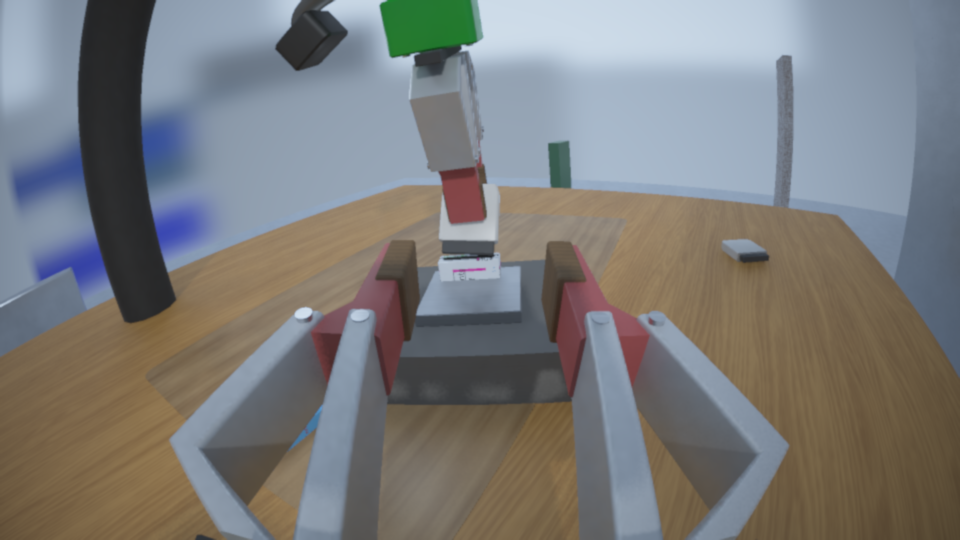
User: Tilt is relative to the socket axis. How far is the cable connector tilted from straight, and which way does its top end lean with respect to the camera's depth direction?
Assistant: 32 degrees, top end away from the camera
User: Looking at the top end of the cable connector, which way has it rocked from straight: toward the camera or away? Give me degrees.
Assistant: Away from the camera, 32°
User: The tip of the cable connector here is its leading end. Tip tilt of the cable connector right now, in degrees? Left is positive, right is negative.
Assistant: +10°
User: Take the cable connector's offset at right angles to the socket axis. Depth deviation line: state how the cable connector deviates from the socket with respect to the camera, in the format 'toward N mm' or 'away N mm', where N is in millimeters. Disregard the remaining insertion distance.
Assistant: toward 7.4 mm
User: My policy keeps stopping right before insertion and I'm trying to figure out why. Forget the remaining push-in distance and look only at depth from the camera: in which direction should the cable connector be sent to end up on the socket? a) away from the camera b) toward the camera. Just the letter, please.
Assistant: a
